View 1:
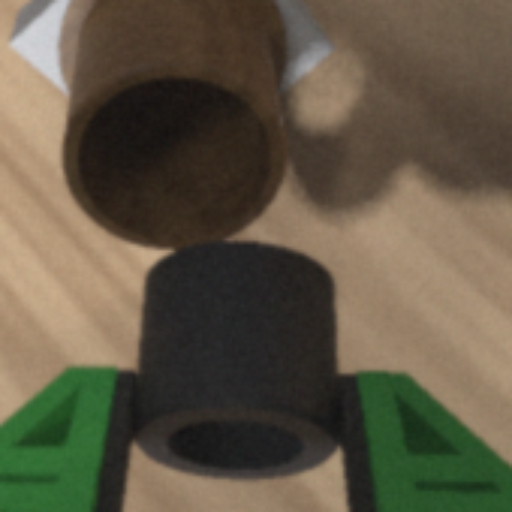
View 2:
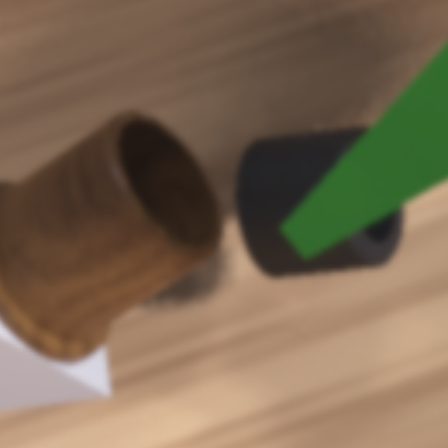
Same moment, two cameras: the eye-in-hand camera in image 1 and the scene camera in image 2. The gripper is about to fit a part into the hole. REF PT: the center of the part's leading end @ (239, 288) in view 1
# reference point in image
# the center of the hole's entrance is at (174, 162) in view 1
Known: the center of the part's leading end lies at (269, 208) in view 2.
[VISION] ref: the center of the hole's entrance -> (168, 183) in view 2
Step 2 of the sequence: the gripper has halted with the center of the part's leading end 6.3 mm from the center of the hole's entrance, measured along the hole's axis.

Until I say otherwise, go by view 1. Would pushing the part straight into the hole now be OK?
Not yet. Swing the part's tail end 5.2 degrees to the right and 23.0 degrees nearer to the camera, pivoting on its leading end. Shift the part 5.1 mm to the left and 9.6 mm nearer to the camera. Then guide it straight in.
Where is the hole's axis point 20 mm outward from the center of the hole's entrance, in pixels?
(177, 310)
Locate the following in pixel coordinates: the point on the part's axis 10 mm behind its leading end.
(236, 397)
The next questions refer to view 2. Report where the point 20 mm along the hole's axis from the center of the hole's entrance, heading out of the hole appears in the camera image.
(294, 98)
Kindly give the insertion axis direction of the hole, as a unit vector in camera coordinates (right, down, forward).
[-0.76, 0.50, 0.41]
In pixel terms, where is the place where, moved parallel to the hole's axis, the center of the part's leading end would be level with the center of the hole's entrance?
(230, 234)
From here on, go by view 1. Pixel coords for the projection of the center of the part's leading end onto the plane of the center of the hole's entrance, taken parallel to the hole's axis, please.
(235, 245)
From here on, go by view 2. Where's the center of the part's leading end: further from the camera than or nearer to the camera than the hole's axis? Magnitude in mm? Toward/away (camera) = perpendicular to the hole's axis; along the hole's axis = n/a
further, 5.9 mm
